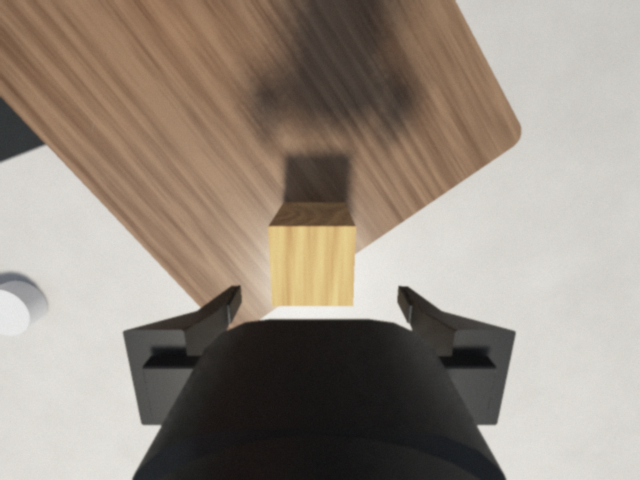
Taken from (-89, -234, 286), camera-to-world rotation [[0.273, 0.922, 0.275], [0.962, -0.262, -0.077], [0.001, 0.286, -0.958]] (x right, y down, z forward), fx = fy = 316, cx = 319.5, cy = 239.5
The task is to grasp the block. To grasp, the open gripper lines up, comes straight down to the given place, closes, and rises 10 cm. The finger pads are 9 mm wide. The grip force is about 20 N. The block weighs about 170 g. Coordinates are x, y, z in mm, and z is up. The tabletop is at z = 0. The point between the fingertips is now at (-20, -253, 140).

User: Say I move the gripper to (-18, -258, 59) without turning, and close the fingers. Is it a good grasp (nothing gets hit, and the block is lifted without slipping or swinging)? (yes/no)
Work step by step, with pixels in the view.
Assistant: Open fingertips: (261, 249) and (366, 249)
Their height above the table: 59 mm
Way in: clear.
The fingers overlap it by 31 mm from their tips.
Width at the pads: 55 mm
Once gripped, the pads press on it head-on.
Weight: about 170 g
Center of mass: (313, 247), 3 mm horizontally from the middle of where it's gripped
The pads can hold that.
Answer: yes

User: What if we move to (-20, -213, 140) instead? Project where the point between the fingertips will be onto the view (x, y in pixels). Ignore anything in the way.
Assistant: (397, 273)

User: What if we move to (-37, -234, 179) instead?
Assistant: (357, 289)

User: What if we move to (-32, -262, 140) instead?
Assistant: (296, 276)

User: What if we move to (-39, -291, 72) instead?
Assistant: (261, 239)

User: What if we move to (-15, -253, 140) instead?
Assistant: (322, 302)

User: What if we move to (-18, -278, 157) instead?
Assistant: (269, 327)

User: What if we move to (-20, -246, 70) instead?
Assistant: (328, 247)

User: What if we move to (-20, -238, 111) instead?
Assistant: (345, 265)
